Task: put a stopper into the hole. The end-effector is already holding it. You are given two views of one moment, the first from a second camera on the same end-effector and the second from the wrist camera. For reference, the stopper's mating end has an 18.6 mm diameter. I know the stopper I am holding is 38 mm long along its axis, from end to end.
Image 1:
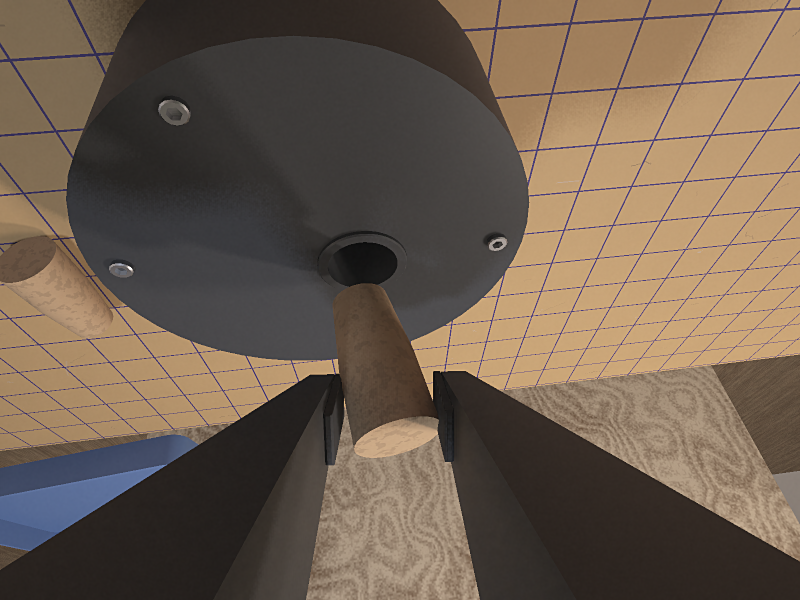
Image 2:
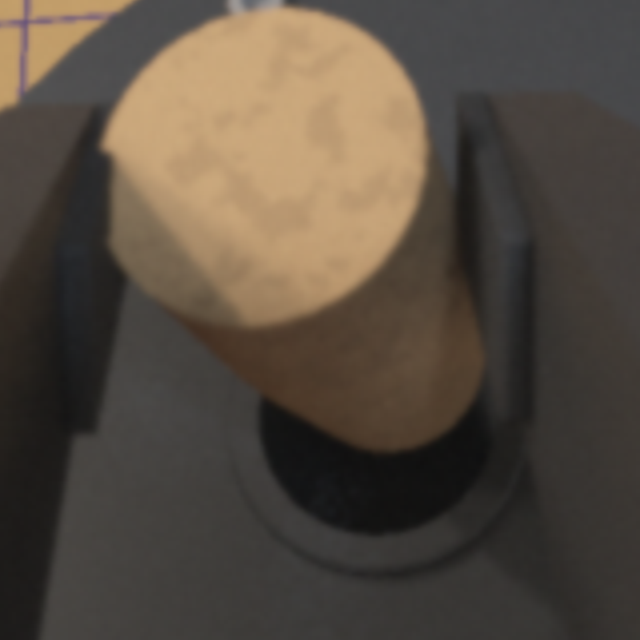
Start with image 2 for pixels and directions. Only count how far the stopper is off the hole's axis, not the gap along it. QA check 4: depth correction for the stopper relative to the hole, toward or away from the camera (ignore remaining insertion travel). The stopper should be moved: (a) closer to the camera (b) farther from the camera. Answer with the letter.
a
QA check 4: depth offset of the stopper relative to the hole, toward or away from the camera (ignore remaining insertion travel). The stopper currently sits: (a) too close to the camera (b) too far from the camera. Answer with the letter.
b
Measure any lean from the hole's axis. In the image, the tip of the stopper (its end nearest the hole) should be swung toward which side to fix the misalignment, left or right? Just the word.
left
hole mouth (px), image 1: (363, 266)
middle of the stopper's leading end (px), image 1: (359, 301)
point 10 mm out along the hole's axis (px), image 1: (366, 295)
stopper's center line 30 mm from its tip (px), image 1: (388, 404)
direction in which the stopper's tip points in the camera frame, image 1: [-0.27, -0.77, 0.57]
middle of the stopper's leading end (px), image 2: (390, 354)
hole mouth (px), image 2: (376, 412)
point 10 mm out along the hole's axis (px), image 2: (367, 373)
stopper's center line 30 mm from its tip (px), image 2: (293, 210)
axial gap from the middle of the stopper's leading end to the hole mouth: 10.8 mm
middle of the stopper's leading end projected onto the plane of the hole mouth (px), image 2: (398, 396)
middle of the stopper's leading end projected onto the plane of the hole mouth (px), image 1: (356, 269)
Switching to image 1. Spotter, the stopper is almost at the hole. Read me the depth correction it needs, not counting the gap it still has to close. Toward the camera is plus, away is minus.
+1.1 mm
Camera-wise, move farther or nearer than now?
Nearer
